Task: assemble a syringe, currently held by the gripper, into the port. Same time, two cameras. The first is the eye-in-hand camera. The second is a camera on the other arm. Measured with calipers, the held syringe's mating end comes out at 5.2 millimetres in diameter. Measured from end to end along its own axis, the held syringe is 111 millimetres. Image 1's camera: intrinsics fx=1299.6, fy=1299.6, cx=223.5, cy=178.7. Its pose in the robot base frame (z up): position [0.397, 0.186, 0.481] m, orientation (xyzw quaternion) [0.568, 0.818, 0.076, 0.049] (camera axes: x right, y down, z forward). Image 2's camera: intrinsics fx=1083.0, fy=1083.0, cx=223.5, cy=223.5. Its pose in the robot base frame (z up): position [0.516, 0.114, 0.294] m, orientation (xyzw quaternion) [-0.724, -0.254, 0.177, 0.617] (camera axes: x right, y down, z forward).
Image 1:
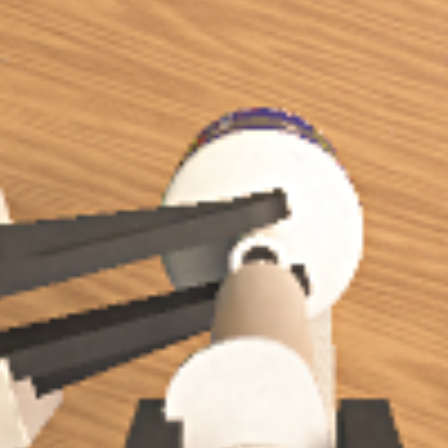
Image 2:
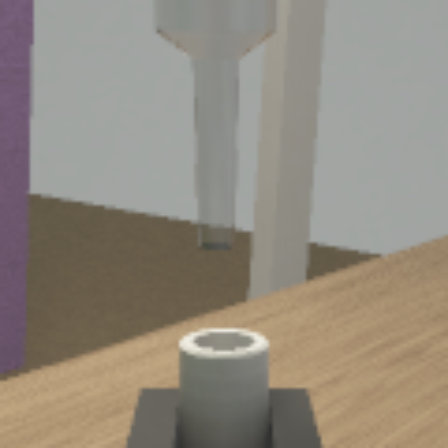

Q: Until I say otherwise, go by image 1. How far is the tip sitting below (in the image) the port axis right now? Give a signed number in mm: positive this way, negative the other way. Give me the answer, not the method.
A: -0.9
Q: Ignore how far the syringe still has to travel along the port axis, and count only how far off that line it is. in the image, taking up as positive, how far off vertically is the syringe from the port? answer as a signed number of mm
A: +0.9 mm
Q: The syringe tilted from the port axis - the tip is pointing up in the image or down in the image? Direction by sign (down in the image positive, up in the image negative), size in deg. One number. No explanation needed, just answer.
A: 0
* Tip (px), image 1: (260, 272)
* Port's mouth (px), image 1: (259, 265)
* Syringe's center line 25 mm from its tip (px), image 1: (260, 306)
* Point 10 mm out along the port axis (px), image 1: (259, 277)
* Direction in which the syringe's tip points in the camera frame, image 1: [0.03, -0.13, 0.99]
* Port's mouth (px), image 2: (224, 340)
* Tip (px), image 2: (216, 246)
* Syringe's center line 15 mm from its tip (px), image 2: (216, 114)
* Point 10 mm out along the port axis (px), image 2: (224, 256)
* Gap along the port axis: 11.1 mm
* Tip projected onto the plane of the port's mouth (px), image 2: (216, 339)
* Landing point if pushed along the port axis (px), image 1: (260, 260)
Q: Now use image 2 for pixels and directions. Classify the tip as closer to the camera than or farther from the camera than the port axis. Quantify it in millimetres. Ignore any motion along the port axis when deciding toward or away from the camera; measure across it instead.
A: 0.4 mm farther
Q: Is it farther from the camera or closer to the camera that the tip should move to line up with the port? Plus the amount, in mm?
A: 0.4 mm closer
